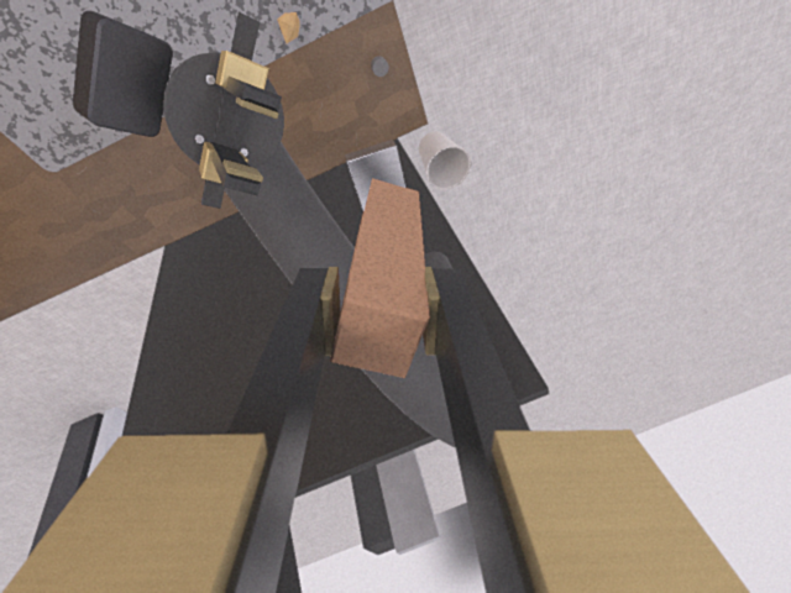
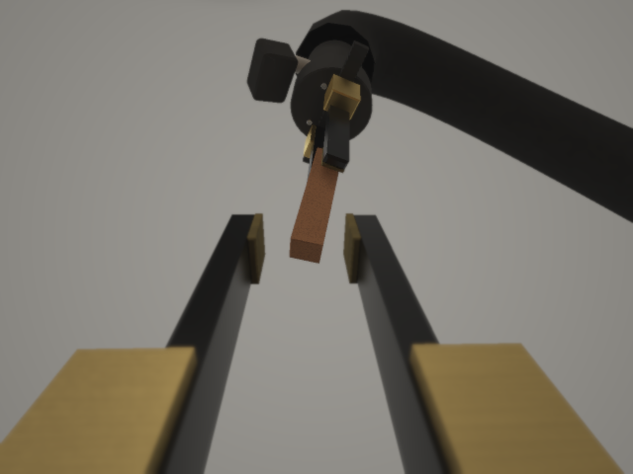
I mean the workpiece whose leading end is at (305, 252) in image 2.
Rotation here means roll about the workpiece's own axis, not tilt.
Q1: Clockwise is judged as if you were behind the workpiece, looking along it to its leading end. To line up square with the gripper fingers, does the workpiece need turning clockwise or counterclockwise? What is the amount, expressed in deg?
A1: 15 deg counterclockwise
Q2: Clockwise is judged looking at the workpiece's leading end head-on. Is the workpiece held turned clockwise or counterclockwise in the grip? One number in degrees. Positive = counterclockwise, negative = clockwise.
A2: 15
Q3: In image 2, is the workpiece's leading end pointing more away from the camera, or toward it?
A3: Toward
